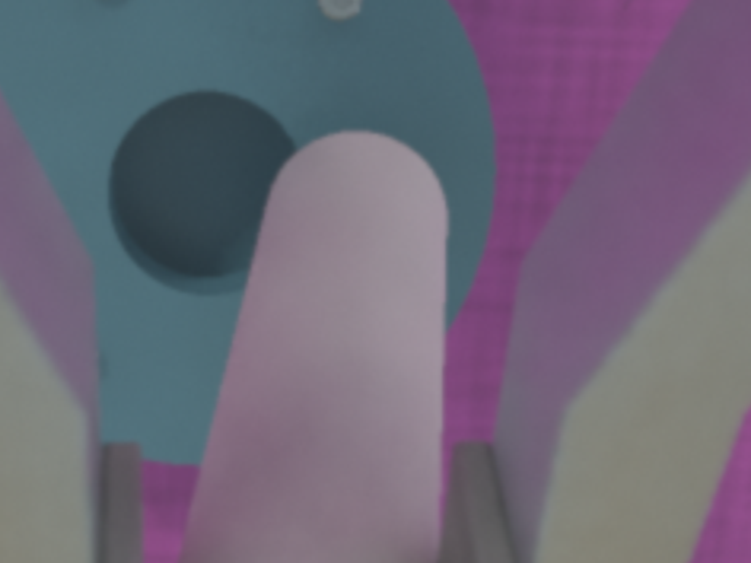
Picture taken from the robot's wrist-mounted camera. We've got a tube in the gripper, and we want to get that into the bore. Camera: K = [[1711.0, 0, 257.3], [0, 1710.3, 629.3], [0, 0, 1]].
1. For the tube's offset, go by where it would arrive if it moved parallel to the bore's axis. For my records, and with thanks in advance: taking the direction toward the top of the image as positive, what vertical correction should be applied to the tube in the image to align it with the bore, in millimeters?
+1 mm
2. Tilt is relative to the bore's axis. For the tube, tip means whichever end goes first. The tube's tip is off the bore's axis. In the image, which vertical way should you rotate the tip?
Down
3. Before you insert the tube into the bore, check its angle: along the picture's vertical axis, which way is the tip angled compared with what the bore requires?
Up
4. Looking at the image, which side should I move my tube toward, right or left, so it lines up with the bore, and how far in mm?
Left, 14 mm
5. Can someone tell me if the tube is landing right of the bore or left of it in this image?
It's landing right of it.
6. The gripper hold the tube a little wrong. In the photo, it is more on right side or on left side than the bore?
Right side
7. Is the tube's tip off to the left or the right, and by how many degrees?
The right, 7.8°
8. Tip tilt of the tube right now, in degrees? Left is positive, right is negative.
-7.8°
